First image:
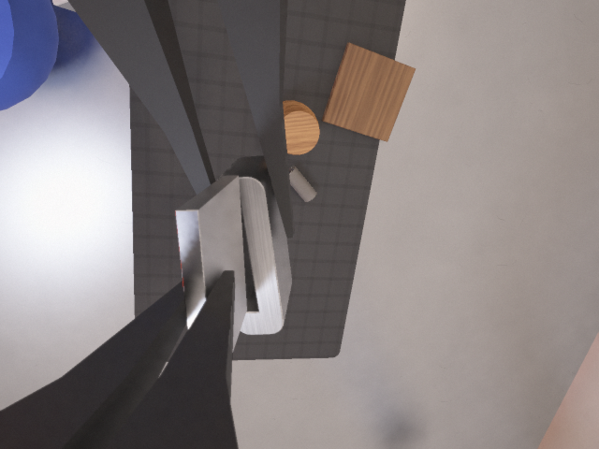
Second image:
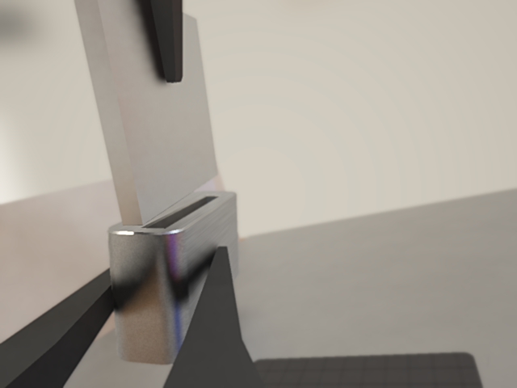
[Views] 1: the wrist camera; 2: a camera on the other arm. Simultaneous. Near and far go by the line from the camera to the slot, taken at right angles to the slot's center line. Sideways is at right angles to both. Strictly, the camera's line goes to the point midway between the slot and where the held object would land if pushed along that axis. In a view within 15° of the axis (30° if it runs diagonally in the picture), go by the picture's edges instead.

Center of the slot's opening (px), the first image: (241, 255)
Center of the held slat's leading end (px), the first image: (236, 245)
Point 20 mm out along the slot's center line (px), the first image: (228, 281)
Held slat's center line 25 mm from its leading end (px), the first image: (221, 270)
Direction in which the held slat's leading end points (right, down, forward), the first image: [0.03, -0.27, 0.96]
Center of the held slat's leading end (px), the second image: (181, 194)
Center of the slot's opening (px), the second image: (190, 207)
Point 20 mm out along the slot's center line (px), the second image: (187, 145)
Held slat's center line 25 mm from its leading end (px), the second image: (167, 110)
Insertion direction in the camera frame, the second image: [0.02, 0.99, 0.15]
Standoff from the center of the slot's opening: 5.3 mm
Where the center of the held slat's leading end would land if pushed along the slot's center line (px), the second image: (182, 211)
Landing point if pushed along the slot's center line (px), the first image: (239, 239)

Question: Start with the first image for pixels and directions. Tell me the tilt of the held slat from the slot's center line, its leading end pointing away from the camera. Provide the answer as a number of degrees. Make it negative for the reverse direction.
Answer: 8

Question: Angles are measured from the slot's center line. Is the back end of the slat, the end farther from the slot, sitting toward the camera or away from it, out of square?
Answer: Toward the camera

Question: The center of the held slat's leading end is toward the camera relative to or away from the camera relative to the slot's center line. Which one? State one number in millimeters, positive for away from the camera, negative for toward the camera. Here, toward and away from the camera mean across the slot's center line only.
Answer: -5.8

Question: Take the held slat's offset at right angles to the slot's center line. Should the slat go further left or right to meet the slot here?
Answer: right

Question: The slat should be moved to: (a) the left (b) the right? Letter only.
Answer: b

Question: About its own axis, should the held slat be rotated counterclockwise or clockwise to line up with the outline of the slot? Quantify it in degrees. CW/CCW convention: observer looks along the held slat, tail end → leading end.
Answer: Counterclockwise, 4°

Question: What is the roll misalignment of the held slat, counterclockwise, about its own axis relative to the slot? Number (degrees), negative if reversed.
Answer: -4

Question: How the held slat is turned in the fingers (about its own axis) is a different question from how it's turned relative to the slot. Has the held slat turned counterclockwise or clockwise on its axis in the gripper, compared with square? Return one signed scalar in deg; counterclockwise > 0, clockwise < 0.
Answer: 0
